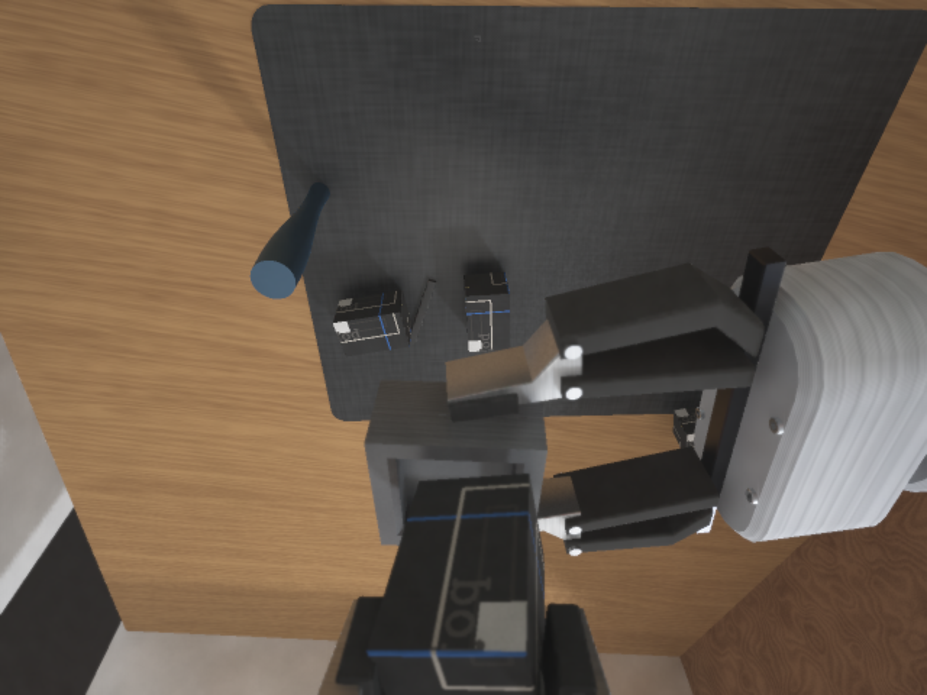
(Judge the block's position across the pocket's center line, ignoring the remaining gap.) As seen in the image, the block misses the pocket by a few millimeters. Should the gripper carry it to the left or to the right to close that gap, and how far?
To the left, 9 mm
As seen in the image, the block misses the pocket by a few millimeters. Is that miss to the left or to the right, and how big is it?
To the right, 9 mm
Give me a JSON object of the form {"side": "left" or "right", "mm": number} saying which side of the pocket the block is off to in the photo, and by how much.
{"side": "right", "mm": 9}
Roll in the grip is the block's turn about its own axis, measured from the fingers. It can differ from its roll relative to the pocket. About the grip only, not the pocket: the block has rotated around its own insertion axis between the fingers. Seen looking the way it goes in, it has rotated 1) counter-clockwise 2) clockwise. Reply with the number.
1
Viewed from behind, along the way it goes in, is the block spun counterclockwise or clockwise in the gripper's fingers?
counterclockwise
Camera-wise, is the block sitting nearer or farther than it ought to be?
nearer
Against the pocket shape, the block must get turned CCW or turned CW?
CW
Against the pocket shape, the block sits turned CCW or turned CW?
CCW
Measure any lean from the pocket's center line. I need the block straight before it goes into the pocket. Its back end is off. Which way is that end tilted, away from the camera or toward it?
Toward the camera.
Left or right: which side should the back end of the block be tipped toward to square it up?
Right
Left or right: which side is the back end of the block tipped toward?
Left
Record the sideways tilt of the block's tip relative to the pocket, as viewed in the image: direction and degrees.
Right, 5.2°
